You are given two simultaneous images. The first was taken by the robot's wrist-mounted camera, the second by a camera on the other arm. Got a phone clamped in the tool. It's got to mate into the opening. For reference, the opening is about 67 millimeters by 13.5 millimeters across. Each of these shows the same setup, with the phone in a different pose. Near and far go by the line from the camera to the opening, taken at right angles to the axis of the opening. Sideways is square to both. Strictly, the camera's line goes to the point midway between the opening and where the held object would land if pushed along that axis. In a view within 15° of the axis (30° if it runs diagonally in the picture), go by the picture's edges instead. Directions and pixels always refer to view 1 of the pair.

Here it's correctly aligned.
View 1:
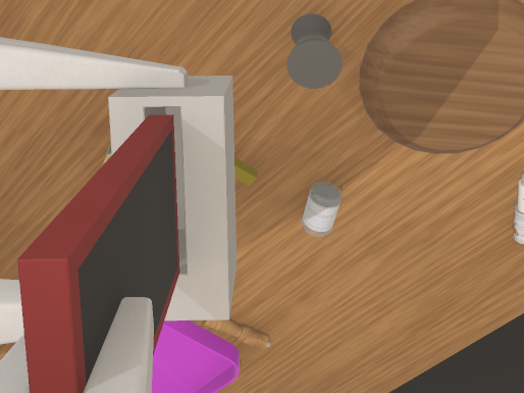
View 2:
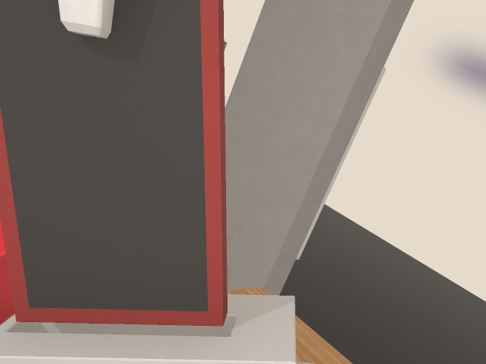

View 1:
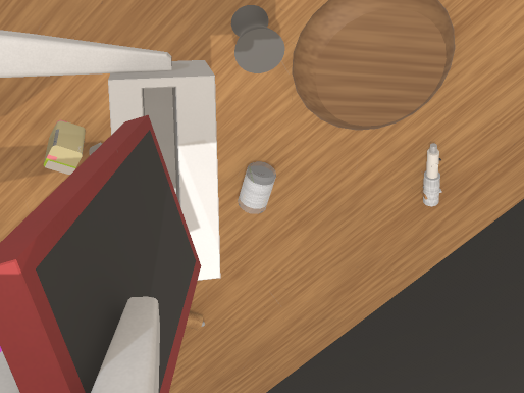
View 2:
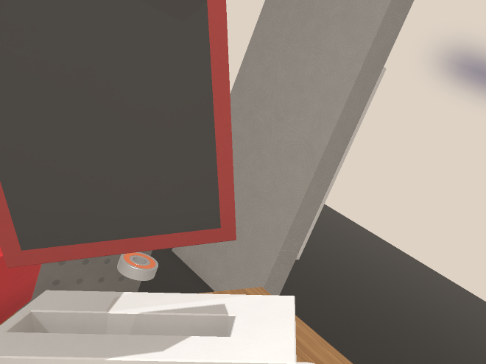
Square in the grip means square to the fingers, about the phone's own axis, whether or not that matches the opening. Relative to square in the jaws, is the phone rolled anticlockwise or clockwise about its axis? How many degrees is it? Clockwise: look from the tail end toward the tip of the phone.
16° anticlockwise

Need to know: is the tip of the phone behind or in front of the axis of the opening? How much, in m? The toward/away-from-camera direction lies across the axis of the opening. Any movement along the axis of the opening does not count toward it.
0.0031 m behind

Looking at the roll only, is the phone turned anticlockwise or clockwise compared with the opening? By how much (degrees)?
16° anticlockwise

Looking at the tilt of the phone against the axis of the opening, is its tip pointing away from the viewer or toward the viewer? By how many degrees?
1° away

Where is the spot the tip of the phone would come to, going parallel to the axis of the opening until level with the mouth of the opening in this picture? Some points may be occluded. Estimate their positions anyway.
[162, 173]

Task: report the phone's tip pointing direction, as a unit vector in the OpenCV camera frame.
[-0.01, -0.18, 0.98]

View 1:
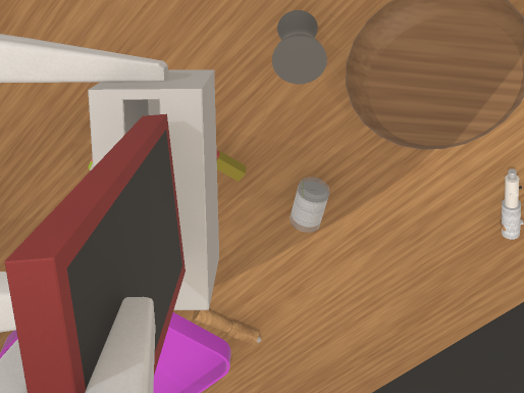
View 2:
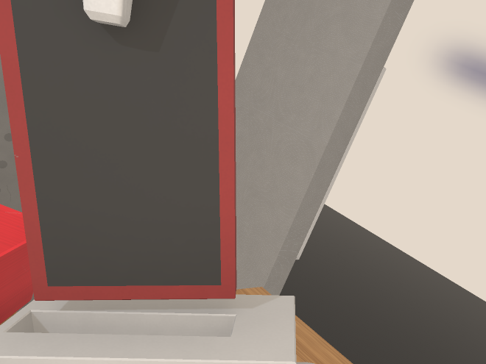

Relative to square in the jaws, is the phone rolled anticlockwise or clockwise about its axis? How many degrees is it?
4° anticlockwise

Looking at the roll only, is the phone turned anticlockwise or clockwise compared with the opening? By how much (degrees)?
4° anticlockwise

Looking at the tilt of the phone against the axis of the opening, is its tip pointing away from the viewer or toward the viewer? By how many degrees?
0°

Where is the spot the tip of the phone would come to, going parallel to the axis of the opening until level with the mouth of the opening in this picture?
[167, 189]

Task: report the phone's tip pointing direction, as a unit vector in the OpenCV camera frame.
[-0.01, -0.18, 0.98]

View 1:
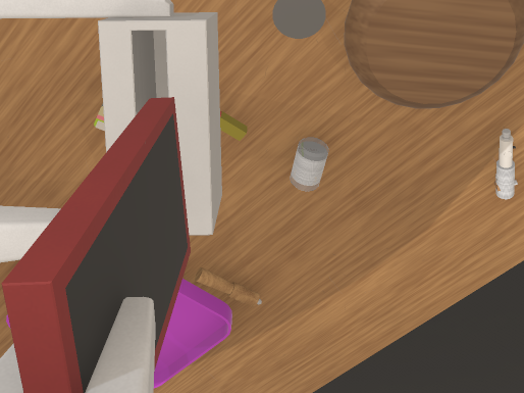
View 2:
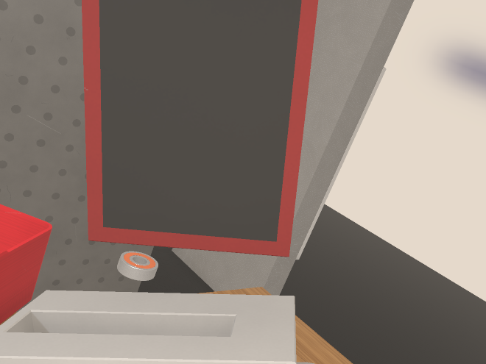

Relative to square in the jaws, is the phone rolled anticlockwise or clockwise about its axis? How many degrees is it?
3° anticlockwise

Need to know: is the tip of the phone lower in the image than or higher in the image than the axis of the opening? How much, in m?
0.0194 m lower

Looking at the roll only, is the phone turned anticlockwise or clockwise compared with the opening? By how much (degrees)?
3° anticlockwise

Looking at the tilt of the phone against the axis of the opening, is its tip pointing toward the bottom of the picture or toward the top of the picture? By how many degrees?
5° up

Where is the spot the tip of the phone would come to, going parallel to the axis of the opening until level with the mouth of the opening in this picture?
[180, 158]

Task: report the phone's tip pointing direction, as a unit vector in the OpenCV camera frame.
[0.02, -0.26, 0.96]

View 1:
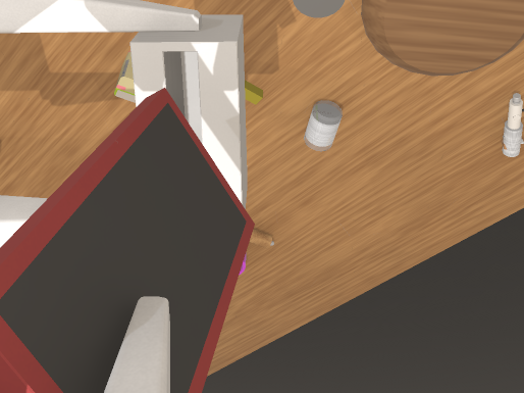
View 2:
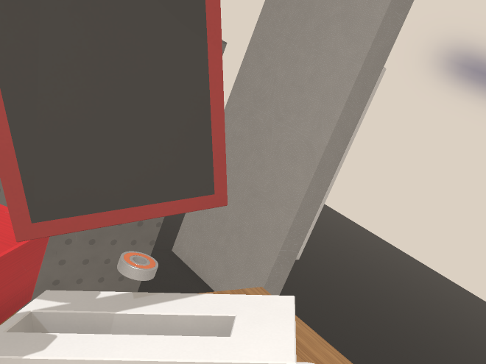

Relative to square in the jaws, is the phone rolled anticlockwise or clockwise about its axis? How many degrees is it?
30° anticlockwise

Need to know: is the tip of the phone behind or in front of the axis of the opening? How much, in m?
0.0033 m in front

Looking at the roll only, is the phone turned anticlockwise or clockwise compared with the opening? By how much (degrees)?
30° anticlockwise

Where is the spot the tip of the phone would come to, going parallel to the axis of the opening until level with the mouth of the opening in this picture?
[210, 128]

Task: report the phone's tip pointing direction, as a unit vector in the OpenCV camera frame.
[0.13, -0.34, 0.93]
